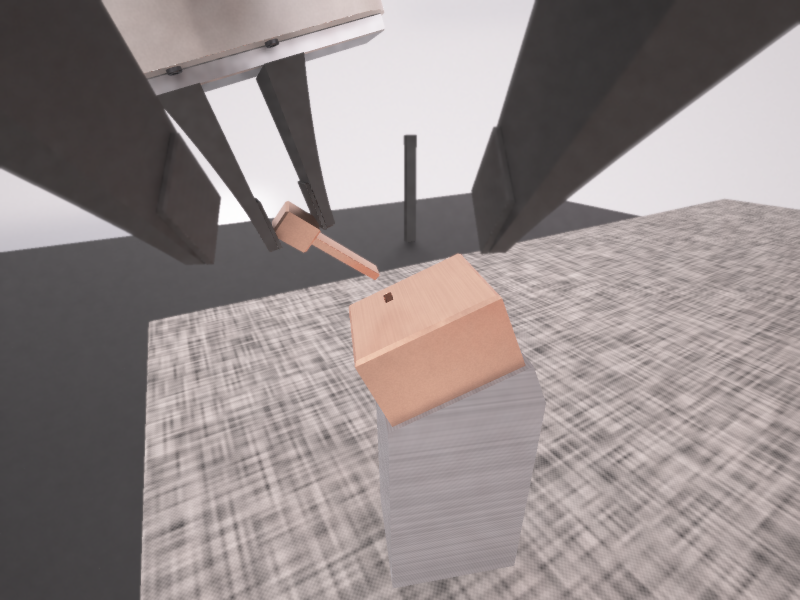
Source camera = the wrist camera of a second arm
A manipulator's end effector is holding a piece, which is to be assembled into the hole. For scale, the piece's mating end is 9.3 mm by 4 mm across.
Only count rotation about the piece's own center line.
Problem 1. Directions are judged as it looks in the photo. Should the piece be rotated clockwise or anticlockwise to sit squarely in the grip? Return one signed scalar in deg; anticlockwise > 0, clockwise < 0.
16.2
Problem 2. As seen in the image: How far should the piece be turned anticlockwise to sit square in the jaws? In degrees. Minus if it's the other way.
16.2
